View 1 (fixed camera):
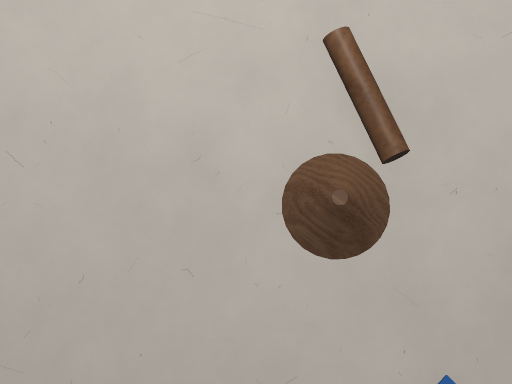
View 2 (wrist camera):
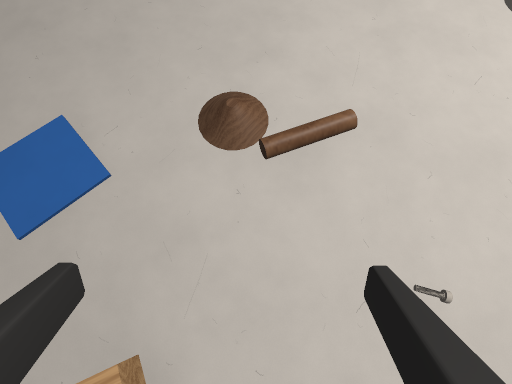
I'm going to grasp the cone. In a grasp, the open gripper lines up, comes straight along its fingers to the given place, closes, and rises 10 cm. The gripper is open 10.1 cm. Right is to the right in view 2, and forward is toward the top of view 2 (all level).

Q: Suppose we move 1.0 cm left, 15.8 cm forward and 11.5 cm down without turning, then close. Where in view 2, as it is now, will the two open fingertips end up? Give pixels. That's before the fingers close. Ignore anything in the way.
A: [178, 113] and [285, 115]

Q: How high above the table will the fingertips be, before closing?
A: 1.3 cm

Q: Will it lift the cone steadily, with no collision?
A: No.
